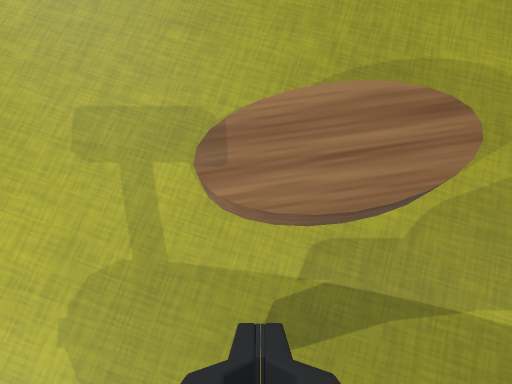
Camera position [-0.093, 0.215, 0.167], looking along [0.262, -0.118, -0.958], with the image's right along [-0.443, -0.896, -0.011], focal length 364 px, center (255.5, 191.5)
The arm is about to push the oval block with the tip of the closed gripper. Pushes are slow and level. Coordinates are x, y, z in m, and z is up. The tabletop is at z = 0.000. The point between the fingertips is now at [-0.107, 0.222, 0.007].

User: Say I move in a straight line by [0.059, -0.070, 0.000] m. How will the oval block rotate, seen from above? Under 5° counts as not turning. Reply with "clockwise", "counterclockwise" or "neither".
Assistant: neither
